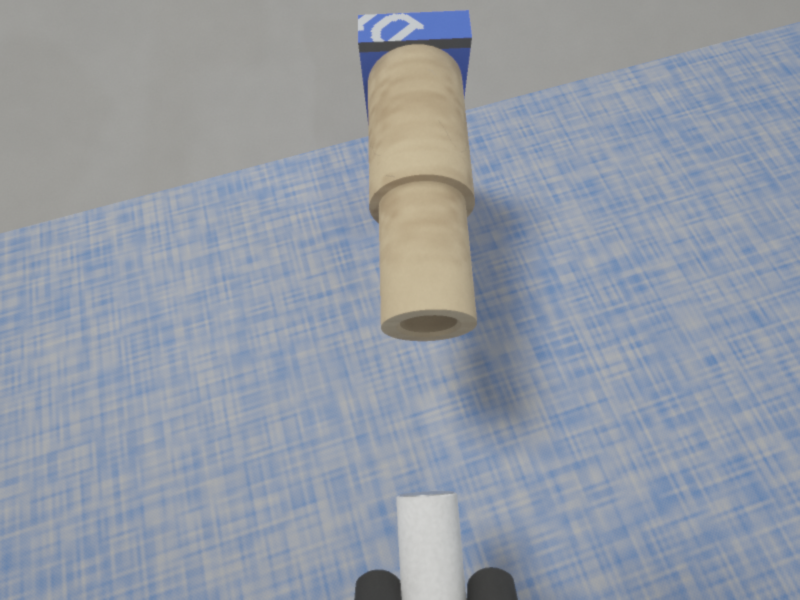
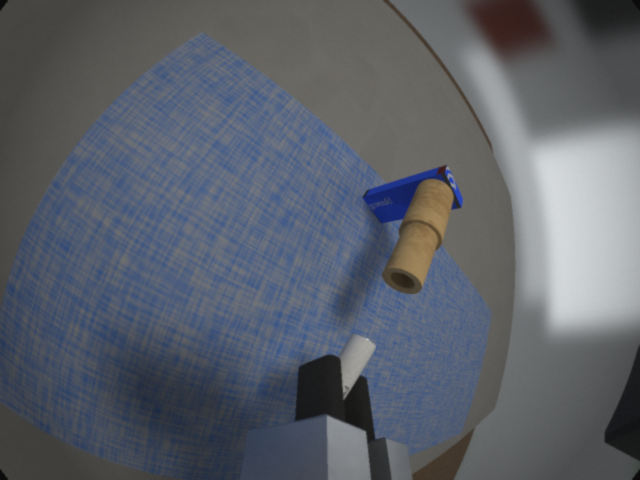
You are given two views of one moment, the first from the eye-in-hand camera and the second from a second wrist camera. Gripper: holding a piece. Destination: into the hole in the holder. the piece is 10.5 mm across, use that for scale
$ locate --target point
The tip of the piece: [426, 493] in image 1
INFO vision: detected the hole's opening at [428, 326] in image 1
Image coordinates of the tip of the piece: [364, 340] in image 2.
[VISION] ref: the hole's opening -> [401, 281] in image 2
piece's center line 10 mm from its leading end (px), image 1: [430, 557]
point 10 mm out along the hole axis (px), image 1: [431, 378]
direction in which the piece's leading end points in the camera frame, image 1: [-0.06, -0.95, 0.31]
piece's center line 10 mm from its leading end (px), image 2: [350, 362]
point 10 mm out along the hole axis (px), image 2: [392, 301]
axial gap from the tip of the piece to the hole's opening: 29.3 mm
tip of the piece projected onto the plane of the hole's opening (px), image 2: [394, 278]
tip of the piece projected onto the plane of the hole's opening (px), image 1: [418, 331]

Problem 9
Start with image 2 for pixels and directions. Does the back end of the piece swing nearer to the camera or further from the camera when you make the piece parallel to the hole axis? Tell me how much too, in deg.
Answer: nearer, 3°

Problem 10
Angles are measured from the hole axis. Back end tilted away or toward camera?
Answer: away

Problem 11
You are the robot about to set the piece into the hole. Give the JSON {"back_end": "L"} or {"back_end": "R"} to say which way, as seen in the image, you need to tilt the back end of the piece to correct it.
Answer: {"back_end": "R"}

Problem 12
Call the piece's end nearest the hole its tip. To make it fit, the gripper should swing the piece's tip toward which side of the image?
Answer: Left

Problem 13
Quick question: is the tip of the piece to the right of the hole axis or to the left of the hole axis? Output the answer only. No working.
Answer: left

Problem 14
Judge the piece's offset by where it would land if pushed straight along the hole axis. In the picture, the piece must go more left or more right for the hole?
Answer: More right

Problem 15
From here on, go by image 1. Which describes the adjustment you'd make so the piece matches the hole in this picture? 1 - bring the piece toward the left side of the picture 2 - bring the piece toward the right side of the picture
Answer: 2

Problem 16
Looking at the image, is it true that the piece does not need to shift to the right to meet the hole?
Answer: No
